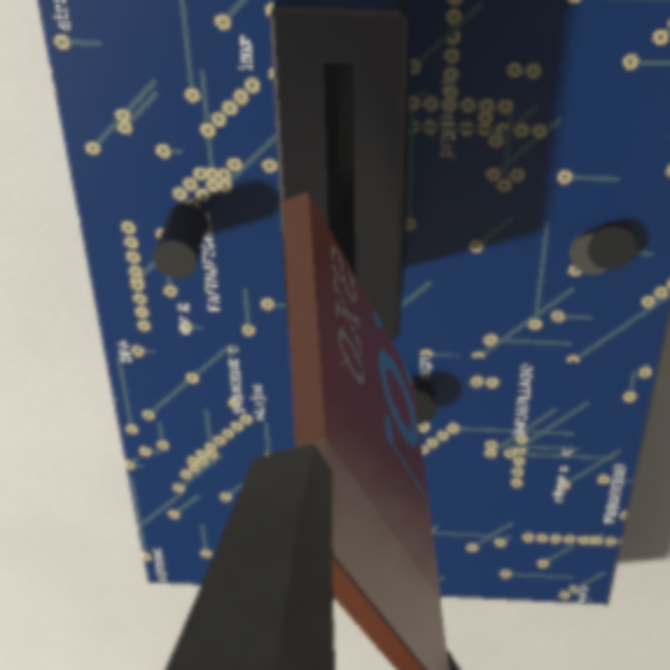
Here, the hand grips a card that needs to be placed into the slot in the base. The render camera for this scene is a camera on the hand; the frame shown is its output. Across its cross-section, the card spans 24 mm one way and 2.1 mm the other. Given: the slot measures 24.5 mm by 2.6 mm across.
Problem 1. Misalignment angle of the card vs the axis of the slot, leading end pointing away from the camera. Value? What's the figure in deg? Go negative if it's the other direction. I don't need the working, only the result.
-11.3

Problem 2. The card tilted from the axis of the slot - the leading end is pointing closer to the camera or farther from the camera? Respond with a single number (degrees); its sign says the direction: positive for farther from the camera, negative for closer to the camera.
-11.3

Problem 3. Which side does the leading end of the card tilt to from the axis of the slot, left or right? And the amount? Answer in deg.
9.6 degrees left

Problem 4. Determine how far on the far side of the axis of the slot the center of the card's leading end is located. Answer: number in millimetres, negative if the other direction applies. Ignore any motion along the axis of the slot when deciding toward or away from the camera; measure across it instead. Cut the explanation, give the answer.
-0.7

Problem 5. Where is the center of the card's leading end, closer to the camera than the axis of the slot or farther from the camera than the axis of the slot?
closer

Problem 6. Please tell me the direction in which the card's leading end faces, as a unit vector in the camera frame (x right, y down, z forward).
[-0.08, -0.84, 0.54]

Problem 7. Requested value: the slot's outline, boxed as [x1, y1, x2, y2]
[323, 62, 355, 304]

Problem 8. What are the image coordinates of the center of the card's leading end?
(354, 298)

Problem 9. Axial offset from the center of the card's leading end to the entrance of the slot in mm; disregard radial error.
17.6 mm

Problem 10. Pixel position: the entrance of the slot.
(340, 192)

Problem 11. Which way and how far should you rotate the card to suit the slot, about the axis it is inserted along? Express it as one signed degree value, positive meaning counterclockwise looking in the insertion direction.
-21.0°

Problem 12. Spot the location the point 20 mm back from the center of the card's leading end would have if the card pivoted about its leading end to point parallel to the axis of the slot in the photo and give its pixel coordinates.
(333, 457)
